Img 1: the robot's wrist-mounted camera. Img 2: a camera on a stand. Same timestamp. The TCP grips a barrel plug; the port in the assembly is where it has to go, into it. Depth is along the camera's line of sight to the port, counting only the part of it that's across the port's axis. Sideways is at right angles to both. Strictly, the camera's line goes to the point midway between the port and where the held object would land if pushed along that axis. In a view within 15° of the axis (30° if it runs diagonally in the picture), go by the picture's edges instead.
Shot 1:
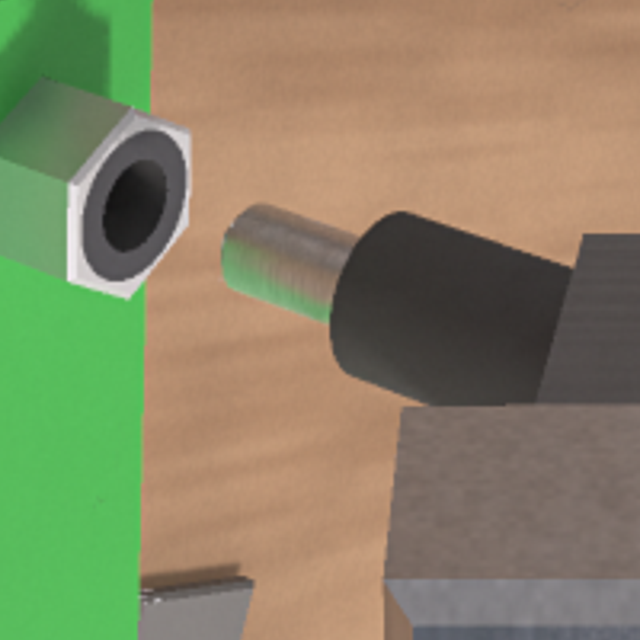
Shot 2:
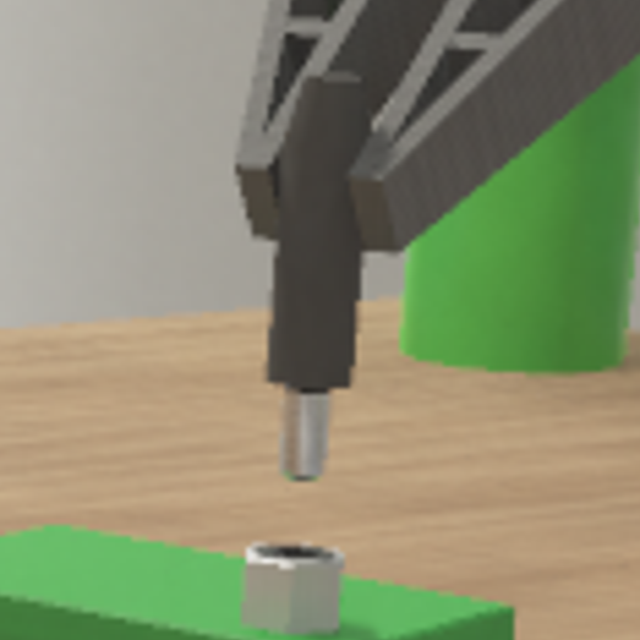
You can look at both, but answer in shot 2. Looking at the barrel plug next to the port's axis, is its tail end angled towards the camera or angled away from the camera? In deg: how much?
0 degrees
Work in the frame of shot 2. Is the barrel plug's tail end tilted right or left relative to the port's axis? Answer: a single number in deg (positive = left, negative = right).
0
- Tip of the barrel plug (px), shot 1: (241, 243)
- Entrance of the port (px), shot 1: (134, 205)
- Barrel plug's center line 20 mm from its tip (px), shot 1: (506, 339)
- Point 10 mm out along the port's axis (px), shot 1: (256, 249)
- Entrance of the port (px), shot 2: (295, 553)
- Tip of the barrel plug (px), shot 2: (301, 478)
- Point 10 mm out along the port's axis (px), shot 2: (301, 467)
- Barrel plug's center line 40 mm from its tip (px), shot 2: (329, 123)
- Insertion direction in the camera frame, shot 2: [-0.03, 0.95, 0.32]
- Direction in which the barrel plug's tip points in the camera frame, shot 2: [-0.04, 0.95, 0.32]
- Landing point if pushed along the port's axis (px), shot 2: (295, 553)
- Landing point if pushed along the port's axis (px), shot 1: (135, 204)
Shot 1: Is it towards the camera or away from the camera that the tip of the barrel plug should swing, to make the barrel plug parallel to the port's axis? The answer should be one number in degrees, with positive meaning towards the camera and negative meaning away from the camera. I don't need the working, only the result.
0
